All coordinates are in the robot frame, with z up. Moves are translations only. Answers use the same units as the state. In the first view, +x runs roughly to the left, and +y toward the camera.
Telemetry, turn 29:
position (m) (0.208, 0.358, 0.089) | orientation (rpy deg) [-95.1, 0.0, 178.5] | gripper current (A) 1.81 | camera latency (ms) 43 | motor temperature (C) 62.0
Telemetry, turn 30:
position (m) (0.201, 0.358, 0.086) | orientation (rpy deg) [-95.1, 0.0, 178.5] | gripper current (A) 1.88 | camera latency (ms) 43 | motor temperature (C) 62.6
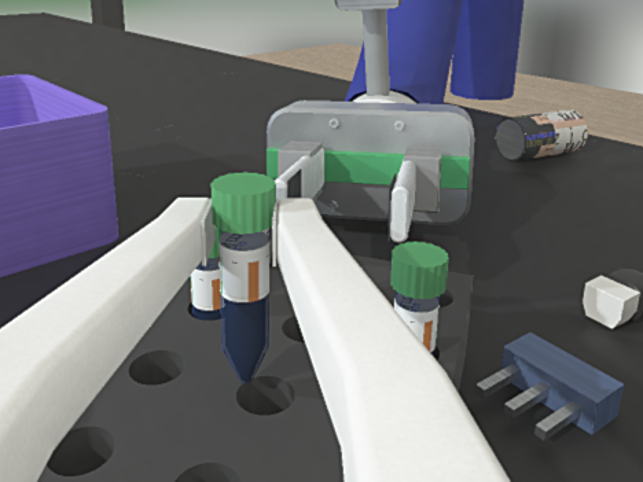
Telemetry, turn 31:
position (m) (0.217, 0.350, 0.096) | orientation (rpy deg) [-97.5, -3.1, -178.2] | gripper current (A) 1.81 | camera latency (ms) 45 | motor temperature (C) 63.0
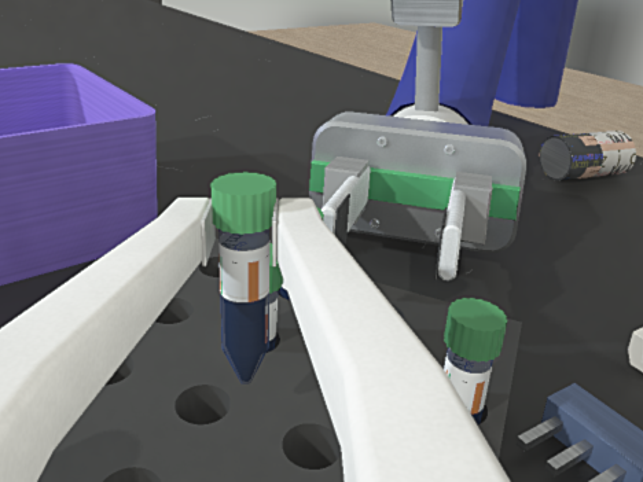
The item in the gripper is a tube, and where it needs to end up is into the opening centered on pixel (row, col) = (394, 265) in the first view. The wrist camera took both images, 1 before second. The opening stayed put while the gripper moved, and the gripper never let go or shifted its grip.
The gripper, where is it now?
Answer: (0.217, 0.350, 0.096)
